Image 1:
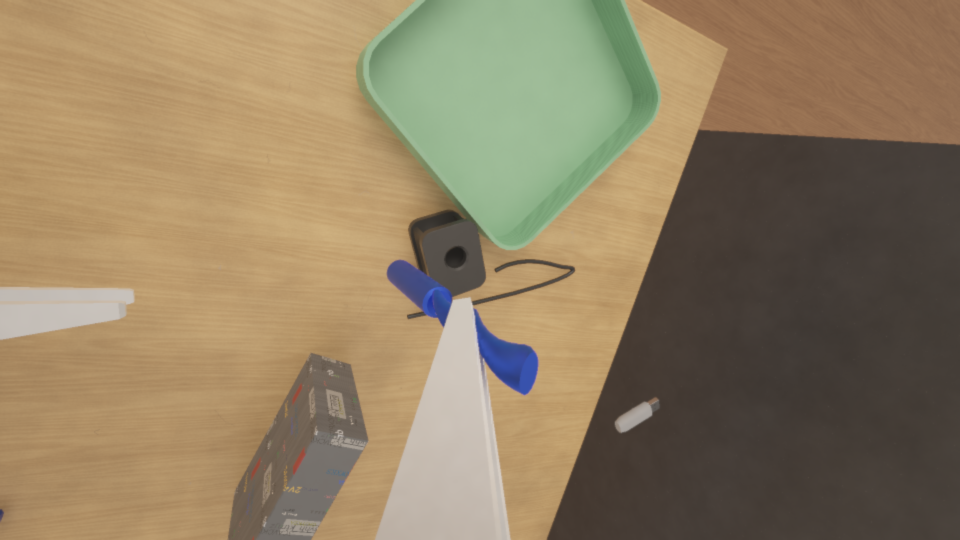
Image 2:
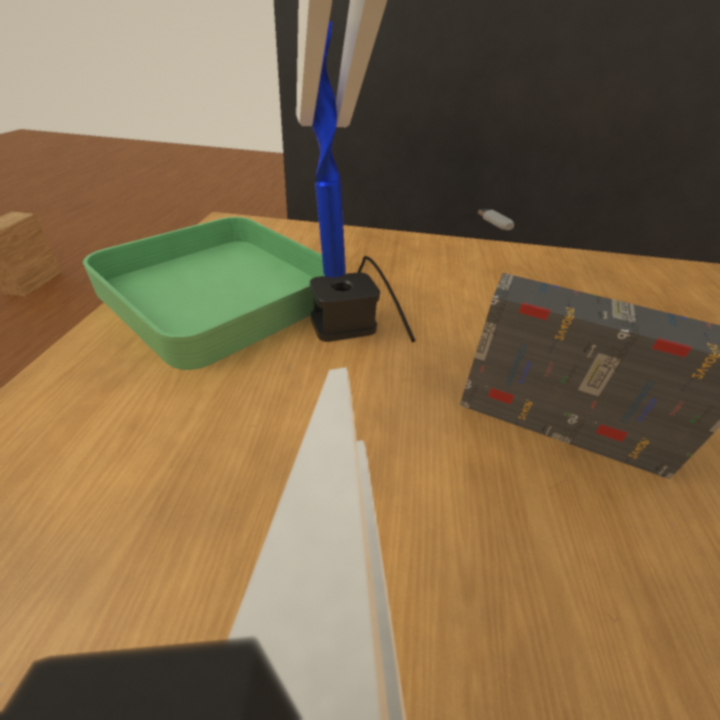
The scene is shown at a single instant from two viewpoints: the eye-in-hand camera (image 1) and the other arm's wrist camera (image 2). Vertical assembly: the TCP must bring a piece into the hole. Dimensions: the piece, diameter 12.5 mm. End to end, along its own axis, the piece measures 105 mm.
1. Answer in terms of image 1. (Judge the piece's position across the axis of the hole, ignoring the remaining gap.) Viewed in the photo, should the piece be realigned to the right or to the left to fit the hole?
Right
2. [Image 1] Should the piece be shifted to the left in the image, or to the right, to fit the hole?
It should be shifted to the right.
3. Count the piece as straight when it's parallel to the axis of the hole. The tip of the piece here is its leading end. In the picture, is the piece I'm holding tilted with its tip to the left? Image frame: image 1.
Yes
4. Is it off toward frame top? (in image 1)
Yes
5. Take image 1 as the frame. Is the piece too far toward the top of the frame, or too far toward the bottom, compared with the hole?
Too far toward the top
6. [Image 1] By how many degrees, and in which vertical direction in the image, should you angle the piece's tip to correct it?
4.2° up
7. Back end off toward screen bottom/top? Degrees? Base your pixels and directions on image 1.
Toward screen top, 4.2°
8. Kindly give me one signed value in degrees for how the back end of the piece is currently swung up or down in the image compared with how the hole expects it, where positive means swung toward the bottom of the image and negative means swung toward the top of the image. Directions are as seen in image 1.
-4.2°
